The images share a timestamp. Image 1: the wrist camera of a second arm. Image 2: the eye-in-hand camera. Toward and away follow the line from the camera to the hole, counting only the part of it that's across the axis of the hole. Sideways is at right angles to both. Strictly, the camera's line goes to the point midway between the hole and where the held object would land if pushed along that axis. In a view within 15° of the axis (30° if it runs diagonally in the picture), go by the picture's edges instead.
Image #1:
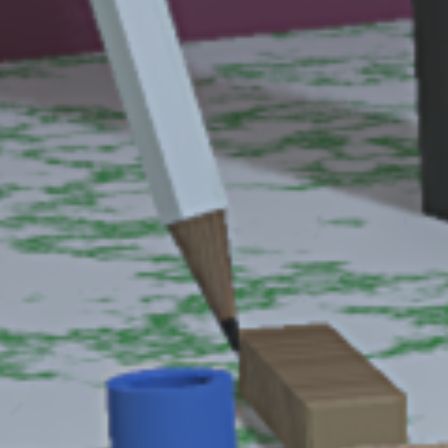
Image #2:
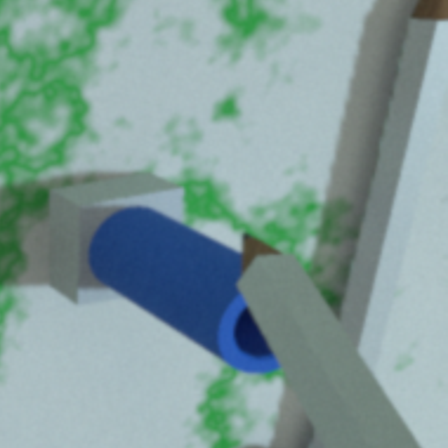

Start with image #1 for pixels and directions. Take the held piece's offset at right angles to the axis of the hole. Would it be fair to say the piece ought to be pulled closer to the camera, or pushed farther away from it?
pulled
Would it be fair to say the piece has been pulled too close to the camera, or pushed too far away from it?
pushed
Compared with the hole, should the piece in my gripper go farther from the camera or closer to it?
It should go closer to the camera.
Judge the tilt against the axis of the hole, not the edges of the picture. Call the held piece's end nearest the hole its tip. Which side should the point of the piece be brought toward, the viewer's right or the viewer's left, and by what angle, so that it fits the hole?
The viewer's left, 13.7°
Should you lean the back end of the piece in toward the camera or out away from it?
toward
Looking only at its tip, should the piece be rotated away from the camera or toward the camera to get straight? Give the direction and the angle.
Away from the camera, 10.9°
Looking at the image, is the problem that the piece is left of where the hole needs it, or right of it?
It's right of it.
